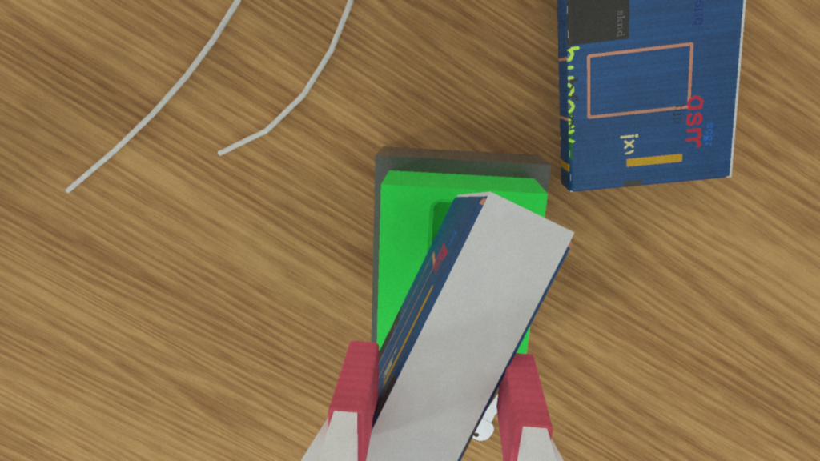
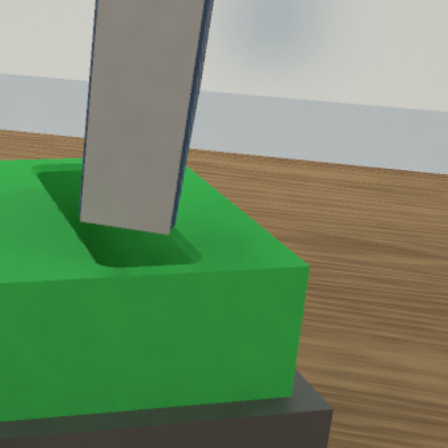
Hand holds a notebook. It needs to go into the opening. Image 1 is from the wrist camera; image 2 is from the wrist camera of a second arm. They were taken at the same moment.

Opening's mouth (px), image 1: (452, 288)
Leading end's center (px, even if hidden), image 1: (436, 290)
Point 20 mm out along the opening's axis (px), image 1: (453, 306)
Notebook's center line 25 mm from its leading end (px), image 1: (437, 301)
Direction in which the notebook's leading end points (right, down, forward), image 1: [0.03, -0.07, 1.00]
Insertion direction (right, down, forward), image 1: [0.07, -0.30, 0.95]
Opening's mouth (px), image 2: (105, 207)
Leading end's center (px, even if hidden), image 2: (146, 142)
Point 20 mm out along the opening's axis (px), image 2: (109, 136)
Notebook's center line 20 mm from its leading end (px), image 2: (155, 72)
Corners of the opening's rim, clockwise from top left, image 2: (33, 166), (106, 164), (199, 260), (104, 265)
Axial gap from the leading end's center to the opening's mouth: 20.2 mm
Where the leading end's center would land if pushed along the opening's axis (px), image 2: (141, 214)
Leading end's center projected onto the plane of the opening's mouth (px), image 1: (437, 273)
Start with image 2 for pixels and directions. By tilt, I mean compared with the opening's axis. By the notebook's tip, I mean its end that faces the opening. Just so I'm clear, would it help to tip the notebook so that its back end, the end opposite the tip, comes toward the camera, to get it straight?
No
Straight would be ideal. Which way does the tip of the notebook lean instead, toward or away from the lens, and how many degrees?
Away from the lens, 13.5°
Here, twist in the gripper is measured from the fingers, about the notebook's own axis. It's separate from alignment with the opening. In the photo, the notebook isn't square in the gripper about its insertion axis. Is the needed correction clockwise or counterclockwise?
Counterclockwise
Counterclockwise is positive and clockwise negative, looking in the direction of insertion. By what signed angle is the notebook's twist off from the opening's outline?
-22.6°
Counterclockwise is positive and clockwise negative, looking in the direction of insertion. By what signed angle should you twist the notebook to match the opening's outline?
+22.6°
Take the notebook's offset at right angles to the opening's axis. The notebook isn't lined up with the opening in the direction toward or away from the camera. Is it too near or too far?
Too near
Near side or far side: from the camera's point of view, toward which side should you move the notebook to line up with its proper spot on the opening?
Far side
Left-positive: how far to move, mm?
10.2 mm
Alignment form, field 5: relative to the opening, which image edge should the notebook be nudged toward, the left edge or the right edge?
Left edge
